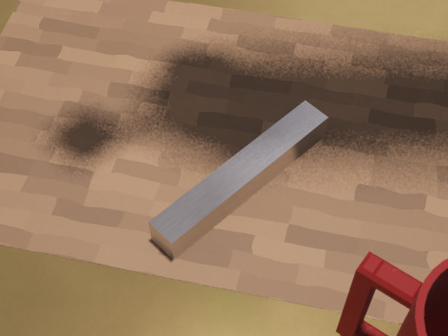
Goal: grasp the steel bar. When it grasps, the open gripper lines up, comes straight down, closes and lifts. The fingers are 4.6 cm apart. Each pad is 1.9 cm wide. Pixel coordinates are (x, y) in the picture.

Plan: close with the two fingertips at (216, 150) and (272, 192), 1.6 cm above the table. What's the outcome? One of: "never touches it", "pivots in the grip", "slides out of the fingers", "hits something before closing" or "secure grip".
secure grip
